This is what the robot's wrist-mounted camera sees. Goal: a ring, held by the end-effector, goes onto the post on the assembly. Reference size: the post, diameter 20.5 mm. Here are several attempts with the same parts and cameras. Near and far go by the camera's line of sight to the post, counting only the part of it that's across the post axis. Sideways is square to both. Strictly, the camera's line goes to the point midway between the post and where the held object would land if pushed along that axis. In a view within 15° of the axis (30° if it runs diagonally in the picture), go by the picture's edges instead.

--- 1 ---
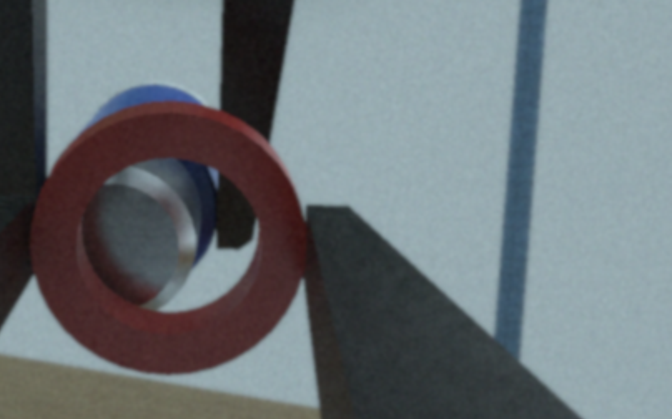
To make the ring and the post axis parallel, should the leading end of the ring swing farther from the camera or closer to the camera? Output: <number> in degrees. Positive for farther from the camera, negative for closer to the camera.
2.4
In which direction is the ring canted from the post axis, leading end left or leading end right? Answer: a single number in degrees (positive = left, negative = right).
4.4
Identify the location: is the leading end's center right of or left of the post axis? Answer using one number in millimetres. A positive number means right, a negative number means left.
5.8
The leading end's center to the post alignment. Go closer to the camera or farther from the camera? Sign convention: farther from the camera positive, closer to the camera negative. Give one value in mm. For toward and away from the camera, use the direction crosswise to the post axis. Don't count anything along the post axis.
5.2
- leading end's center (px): (170, 229)
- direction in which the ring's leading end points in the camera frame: [-0.05, -0.25, 0.97]

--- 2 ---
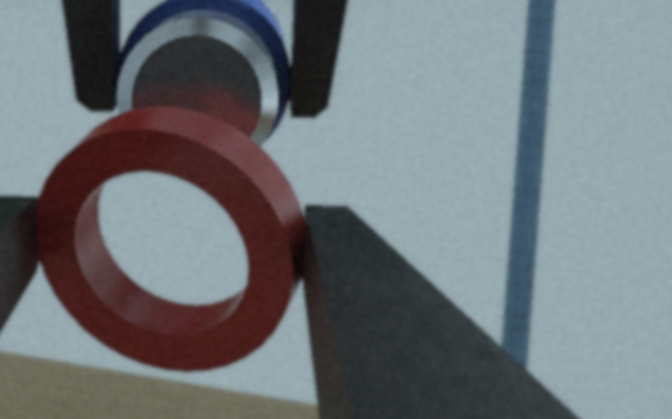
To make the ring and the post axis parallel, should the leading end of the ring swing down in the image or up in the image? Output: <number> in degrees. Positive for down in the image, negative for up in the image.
14.0
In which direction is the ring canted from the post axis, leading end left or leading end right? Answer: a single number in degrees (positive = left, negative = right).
-16.5
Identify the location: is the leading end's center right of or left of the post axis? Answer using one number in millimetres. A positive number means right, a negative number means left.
-1.8
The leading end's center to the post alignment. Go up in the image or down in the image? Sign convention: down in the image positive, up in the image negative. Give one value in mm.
-15.0
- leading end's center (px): (180, 228)
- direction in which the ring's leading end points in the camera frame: [0.29, -0.41, 0.86]

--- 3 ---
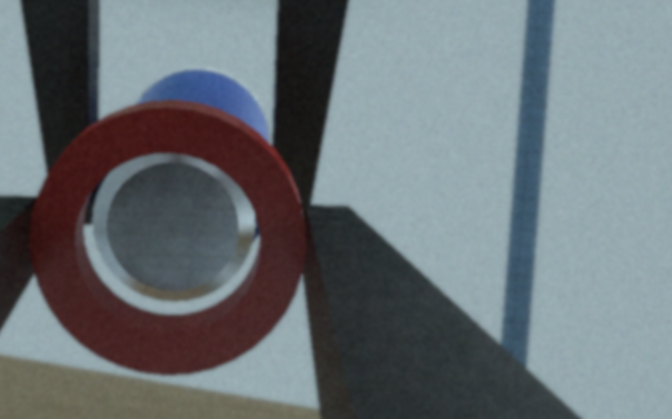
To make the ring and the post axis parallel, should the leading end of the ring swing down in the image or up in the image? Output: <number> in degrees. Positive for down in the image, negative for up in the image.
0.0
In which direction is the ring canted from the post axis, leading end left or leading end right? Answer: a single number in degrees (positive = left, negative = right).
0.0
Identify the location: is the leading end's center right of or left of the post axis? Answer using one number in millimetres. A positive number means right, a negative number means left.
0.0
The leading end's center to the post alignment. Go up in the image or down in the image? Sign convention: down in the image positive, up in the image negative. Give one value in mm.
0.0
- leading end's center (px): (171, 229)
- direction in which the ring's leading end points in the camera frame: [0.01, -0.19, 0.98]

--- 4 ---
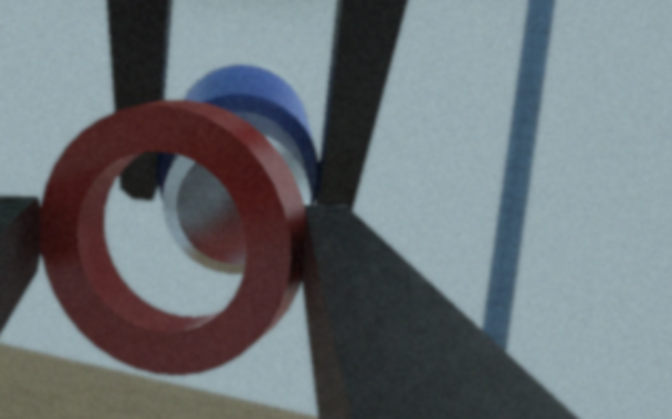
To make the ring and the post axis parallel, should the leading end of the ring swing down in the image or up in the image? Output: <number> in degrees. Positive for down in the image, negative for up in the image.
-1.7
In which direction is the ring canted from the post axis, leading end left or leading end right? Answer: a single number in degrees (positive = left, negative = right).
-20.0
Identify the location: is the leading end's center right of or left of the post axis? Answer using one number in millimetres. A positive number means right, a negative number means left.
-6.2
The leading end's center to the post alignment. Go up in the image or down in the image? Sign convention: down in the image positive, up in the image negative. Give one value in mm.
0.6
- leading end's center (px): (183, 230)
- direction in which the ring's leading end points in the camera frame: [0.35, -0.15, 0.92]

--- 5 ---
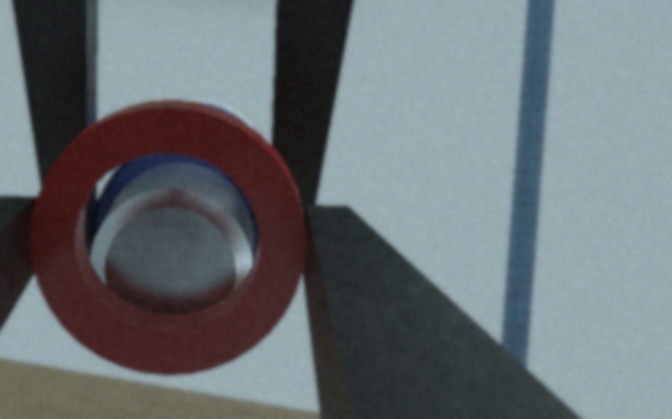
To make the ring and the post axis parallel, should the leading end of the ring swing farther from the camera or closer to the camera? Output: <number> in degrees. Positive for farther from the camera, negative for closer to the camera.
0.0
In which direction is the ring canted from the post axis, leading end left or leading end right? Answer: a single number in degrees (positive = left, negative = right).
0.0
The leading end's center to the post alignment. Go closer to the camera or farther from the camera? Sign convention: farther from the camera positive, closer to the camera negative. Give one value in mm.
5.5
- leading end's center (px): (171, 229)
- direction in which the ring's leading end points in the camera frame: [0.01, -0.19, 0.98]
